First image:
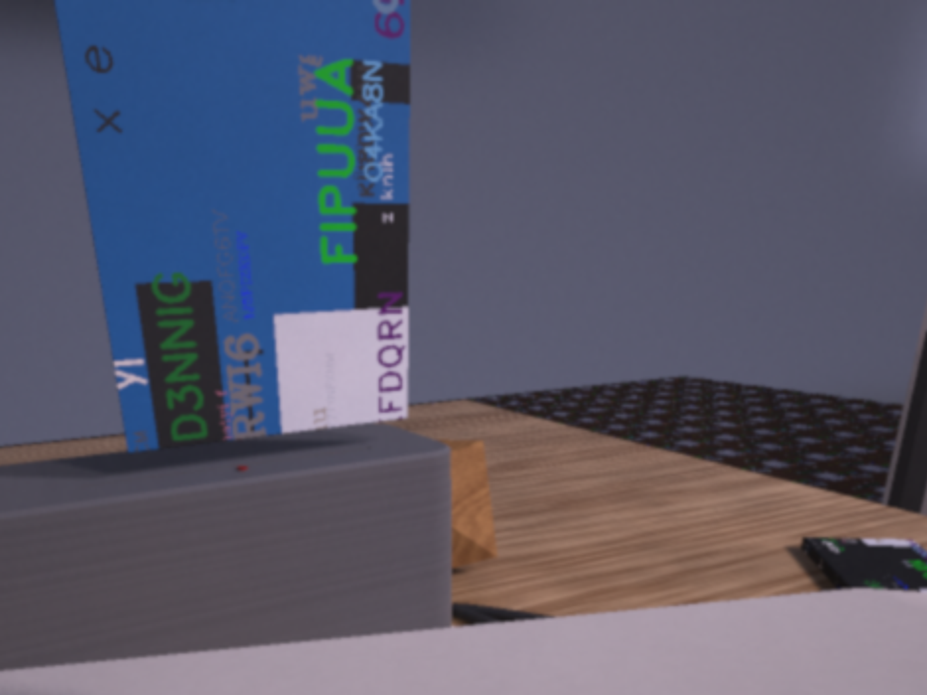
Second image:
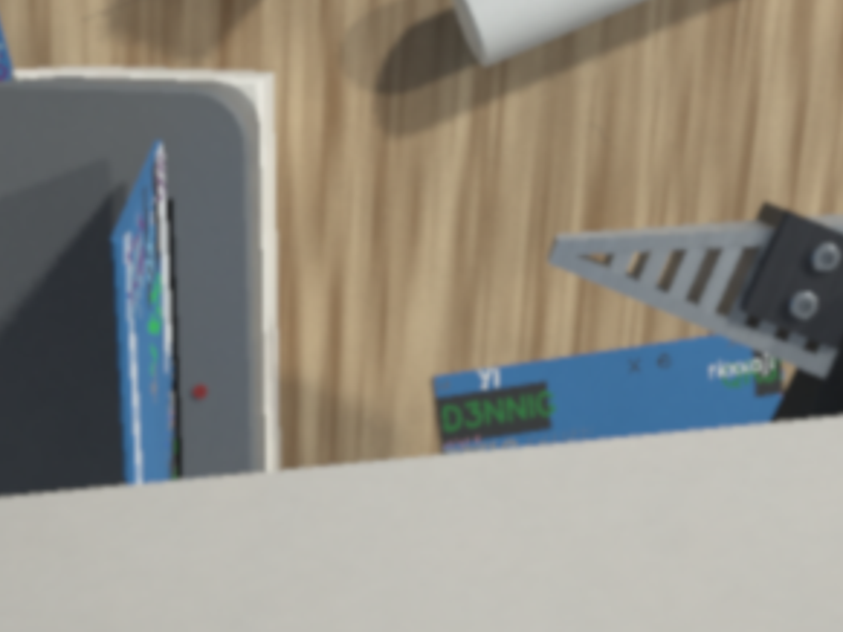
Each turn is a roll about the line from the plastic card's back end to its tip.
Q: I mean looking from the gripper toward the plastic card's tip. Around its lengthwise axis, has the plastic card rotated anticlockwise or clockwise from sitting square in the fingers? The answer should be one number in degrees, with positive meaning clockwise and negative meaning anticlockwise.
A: +6
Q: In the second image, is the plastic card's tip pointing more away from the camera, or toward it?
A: Away
